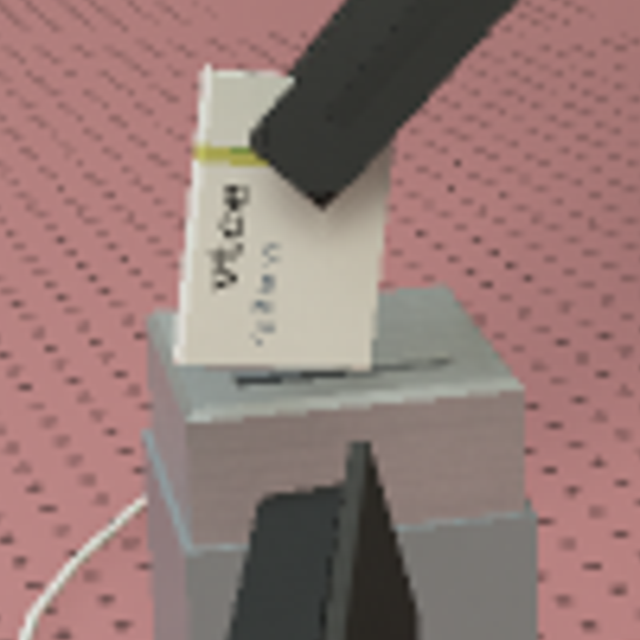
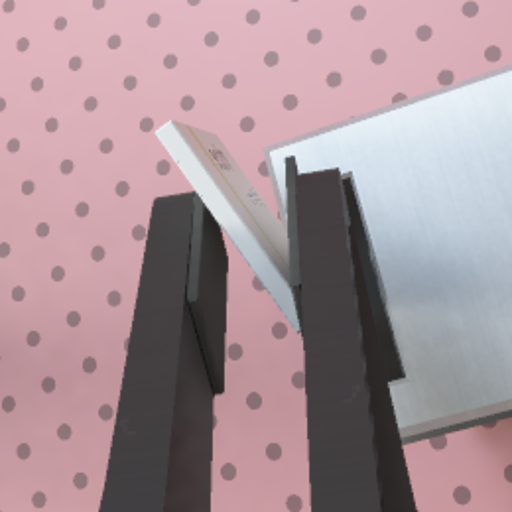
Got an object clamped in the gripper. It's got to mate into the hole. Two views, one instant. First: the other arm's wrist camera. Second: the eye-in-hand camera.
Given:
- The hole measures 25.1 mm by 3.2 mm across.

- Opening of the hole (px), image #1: [345, 369]
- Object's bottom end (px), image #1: [272, 366]
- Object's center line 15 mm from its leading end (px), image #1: [287, 231]
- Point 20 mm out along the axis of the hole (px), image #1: [341, 203]
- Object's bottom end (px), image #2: [265, 218]
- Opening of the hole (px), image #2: [364, 278]
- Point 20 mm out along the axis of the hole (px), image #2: [315, 269]
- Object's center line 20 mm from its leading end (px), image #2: [247, 222]
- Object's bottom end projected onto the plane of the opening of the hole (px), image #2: [278, 221]
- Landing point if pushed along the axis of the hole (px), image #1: [274, 405]
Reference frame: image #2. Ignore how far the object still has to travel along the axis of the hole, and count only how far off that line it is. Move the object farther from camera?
No
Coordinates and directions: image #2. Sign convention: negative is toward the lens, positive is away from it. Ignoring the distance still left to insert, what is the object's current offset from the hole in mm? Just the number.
12
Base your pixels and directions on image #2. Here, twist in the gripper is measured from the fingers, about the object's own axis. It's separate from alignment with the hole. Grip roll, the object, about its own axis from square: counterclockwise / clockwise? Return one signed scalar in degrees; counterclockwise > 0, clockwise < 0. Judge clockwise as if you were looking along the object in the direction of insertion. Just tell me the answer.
27
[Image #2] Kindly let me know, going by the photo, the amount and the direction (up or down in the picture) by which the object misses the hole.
Up, 4 mm
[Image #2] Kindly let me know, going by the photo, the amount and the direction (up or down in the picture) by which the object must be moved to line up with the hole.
Down, 4 mm
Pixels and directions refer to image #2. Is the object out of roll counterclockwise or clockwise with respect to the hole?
Counterclockwise
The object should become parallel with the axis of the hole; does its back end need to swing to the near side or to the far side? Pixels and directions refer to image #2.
Far side
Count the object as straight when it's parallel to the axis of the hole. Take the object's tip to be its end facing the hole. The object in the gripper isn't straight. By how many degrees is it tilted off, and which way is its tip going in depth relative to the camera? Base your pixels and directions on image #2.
15°, tip away from the camera
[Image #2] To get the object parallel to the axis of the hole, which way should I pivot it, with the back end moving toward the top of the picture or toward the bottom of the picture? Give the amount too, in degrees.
3° up
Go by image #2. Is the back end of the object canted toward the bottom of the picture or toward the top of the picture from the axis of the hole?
Down
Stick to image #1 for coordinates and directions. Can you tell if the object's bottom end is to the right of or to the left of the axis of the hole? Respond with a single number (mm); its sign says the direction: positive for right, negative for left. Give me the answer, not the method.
-8
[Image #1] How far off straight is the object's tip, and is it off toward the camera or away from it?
13°, toward the camera
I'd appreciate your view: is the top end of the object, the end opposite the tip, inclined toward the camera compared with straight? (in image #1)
No
